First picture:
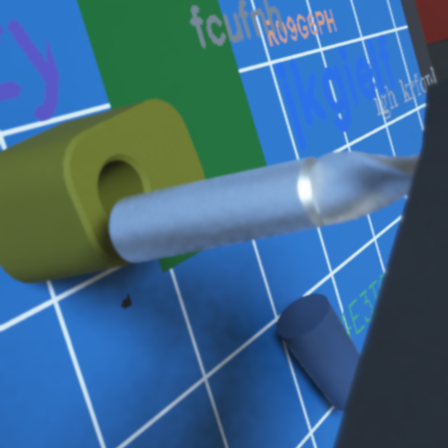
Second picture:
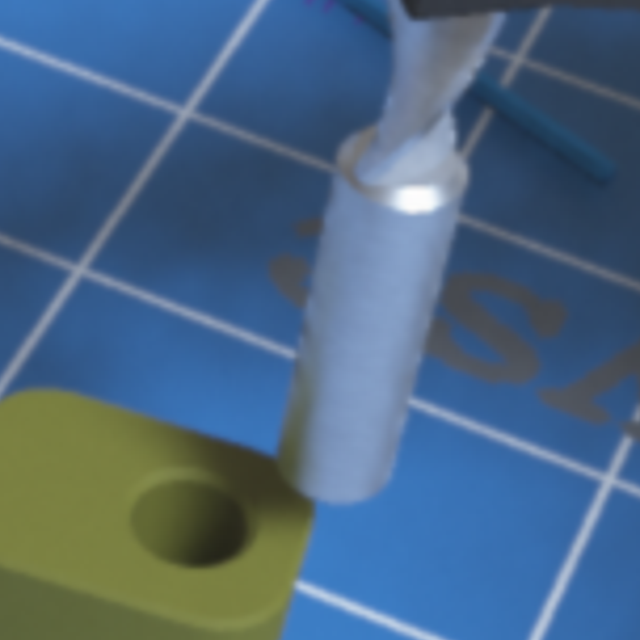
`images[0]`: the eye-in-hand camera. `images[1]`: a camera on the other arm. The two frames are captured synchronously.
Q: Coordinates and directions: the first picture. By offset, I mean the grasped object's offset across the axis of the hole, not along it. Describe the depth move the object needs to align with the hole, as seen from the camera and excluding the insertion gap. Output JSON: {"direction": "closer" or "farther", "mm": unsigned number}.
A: {"direction": "farther", "mm": 11}
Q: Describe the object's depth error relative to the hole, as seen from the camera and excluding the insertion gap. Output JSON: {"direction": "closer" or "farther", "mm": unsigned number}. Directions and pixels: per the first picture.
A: {"direction": "closer", "mm": 11}
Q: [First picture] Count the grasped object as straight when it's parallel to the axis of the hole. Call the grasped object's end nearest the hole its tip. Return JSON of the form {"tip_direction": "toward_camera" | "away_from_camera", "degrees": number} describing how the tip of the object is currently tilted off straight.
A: {"tip_direction": "toward_camera", "degrees": 2}
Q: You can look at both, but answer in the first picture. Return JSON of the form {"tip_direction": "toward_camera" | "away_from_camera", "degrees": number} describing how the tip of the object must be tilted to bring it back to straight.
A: {"tip_direction": "away_from_camera", "degrees": 2}
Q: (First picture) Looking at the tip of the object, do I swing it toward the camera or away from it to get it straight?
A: Away
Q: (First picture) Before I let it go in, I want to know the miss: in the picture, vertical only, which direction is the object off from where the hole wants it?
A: Down
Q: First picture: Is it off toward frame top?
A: No
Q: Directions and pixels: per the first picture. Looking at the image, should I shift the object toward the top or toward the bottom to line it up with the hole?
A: Shift it toward the top of the image.
